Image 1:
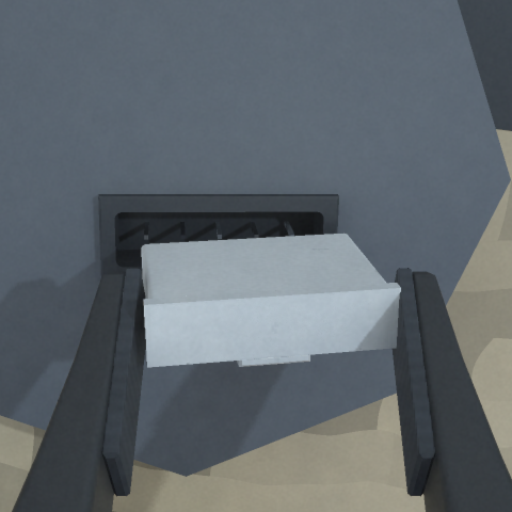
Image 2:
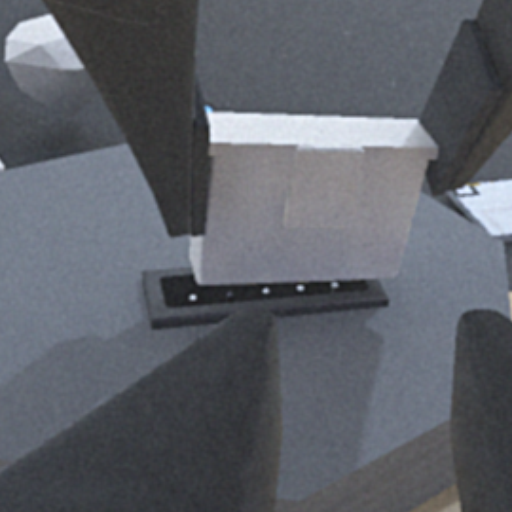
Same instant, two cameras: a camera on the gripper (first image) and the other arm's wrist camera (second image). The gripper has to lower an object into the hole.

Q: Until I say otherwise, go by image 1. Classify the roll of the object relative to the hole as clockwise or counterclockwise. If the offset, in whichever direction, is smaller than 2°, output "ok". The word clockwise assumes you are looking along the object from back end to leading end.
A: ok
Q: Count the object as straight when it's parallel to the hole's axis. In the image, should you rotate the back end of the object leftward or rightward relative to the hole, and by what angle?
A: Leftward, 4°
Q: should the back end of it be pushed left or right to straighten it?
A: left
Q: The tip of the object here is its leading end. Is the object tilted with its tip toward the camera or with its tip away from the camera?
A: It's tilted 4° with its tip toward the camera.
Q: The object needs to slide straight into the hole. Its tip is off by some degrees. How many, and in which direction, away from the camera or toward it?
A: 4 degrees, toward the camera.
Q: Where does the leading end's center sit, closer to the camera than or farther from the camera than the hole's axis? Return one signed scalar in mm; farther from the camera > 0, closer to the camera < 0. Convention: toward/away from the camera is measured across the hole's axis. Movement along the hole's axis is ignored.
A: 3.4
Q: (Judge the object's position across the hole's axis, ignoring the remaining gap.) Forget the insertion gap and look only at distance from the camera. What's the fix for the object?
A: Move it toward the camera.
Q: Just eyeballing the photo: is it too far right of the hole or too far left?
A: It's too far right.
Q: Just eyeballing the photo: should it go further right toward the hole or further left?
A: It should go further left.
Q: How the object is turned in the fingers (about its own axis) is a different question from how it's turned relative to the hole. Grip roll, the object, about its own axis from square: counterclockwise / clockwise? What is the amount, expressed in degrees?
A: 0°
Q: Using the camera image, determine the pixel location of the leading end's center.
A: (246, 263)
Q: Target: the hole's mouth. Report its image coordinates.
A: (220, 239)
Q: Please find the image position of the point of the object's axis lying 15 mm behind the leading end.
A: (263, 300)
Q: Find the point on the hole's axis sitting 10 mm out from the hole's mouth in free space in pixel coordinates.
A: (223, 257)
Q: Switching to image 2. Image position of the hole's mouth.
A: (265, 283)
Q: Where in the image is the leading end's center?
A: (295, 266)
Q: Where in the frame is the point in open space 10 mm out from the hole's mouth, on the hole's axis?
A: (268, 231)
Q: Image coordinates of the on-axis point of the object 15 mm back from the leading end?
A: (310, 186)
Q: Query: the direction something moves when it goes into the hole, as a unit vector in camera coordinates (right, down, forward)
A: [-0.10, 0.83, 0.54]
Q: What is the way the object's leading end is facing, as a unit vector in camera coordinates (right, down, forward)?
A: [-0.19, 0.81, 0.56]
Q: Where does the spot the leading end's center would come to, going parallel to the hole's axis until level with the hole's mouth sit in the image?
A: (293, 290)
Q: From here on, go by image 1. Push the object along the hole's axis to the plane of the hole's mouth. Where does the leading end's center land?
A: (244, 254)
